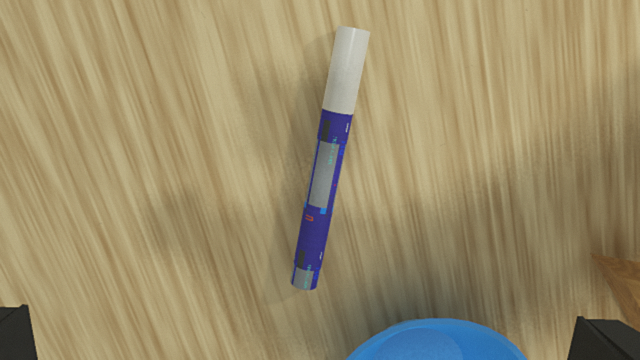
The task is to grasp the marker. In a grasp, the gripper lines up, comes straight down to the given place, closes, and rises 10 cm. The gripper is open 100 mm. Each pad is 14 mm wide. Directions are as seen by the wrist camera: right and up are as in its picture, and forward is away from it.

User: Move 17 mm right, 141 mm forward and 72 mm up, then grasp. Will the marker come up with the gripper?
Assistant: Yes.
